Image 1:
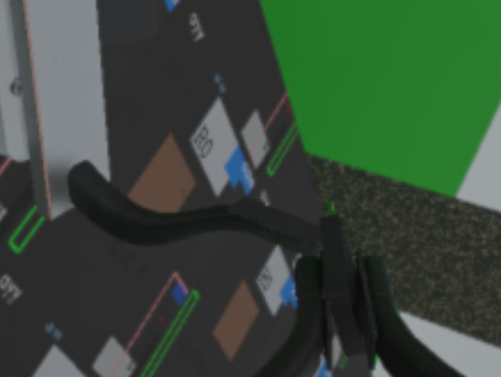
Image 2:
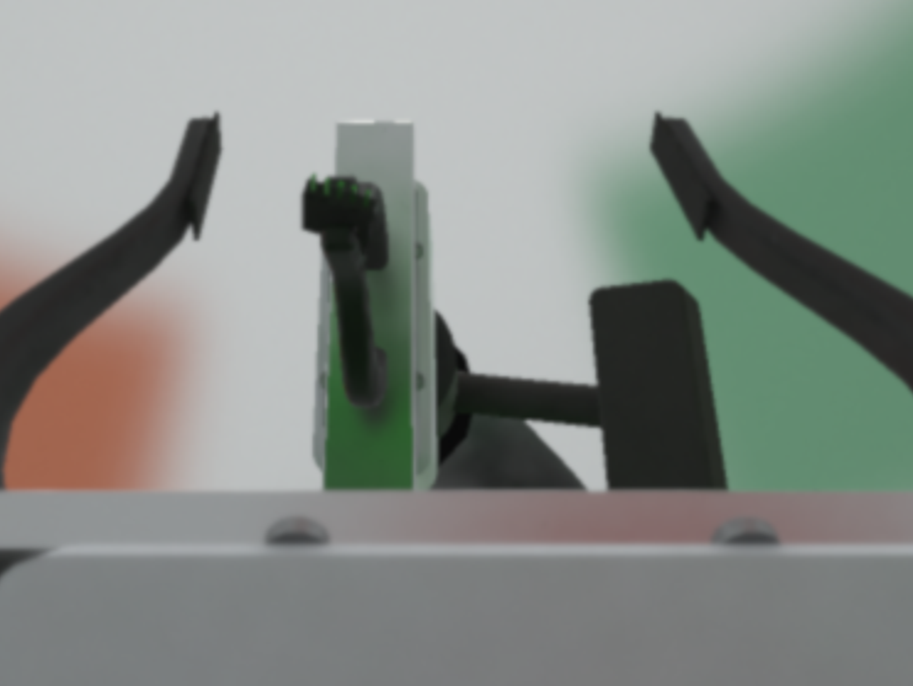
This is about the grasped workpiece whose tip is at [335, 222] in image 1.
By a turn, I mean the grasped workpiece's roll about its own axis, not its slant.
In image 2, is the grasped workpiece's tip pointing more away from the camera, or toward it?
Toward

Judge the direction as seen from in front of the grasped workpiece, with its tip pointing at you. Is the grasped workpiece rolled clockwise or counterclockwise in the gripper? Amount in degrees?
16° clockwise

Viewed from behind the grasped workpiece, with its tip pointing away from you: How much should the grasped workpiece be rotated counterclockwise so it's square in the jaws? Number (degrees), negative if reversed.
-16
